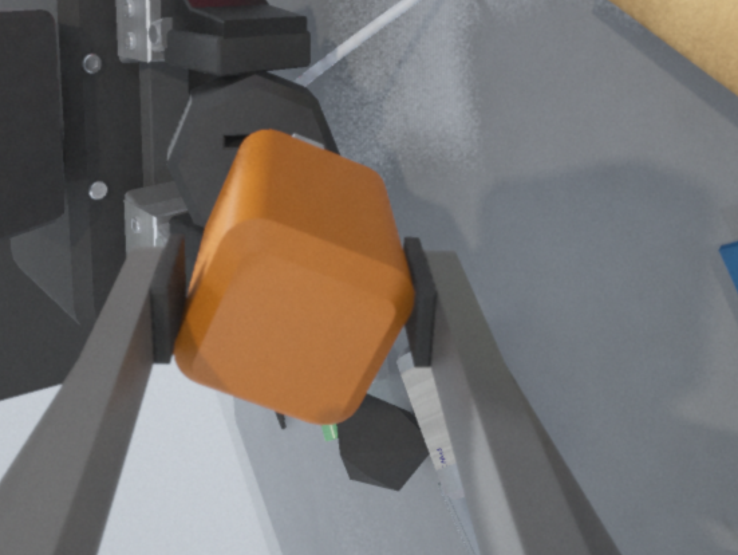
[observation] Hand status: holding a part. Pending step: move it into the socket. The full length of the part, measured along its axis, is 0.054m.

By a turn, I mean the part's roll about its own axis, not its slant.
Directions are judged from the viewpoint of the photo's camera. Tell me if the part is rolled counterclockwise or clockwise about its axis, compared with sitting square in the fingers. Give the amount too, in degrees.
clockwise, 22 deg

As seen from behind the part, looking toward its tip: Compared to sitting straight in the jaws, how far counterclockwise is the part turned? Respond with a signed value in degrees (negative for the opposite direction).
-22

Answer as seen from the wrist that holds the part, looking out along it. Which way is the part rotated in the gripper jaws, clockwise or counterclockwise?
clockwise

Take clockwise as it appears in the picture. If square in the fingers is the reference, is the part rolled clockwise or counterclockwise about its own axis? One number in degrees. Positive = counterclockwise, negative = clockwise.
-22
